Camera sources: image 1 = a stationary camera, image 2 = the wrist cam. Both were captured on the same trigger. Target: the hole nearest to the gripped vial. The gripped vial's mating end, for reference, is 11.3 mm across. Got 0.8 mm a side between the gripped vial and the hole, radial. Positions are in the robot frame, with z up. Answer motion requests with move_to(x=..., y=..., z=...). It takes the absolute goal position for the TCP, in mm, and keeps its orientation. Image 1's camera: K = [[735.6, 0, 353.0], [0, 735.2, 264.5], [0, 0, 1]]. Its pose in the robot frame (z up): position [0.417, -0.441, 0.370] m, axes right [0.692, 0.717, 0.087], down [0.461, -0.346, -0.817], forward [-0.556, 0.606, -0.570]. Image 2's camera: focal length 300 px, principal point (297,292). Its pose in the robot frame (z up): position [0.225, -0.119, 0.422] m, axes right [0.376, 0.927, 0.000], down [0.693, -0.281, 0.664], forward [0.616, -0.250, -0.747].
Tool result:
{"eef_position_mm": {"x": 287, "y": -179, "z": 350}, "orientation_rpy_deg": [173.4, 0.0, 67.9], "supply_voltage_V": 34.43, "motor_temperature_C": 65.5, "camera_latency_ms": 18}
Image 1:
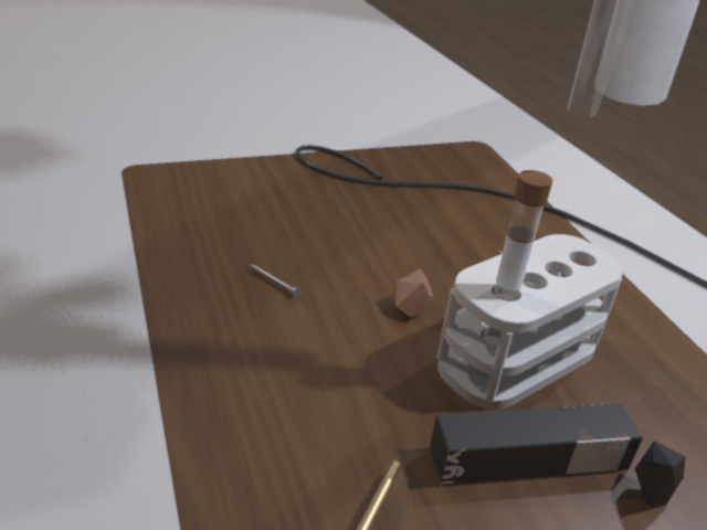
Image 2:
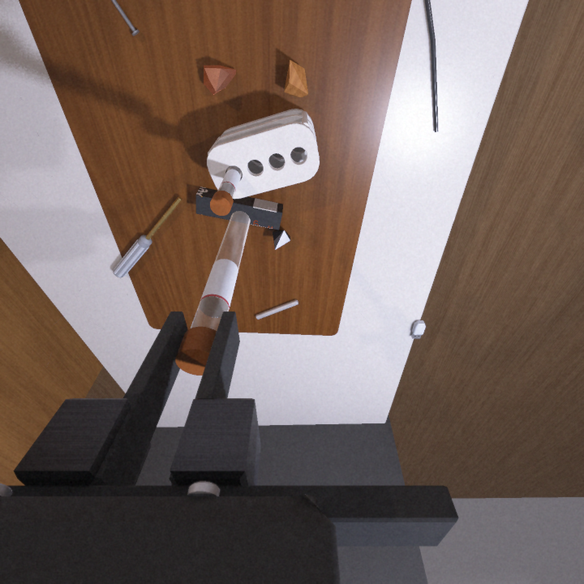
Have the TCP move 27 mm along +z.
move_to(x=287, y=-179, z=377)

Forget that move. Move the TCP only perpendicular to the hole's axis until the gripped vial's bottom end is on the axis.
move_to(x=286, y=-179, z=350)
